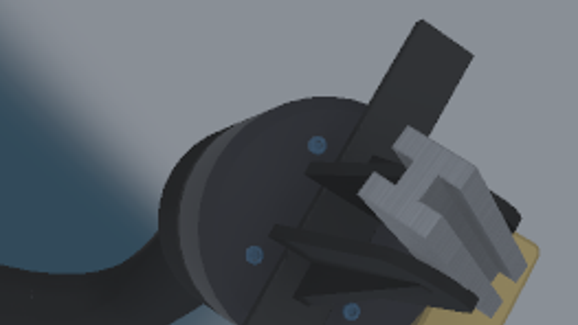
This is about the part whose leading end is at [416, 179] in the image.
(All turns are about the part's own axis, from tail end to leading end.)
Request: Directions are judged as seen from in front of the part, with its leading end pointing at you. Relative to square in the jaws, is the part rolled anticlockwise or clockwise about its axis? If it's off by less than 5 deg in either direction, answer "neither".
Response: clockwise

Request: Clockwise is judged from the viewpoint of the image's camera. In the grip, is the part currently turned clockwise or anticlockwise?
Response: clockwise

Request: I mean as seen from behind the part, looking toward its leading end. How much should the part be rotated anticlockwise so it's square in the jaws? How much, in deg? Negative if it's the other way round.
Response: -8
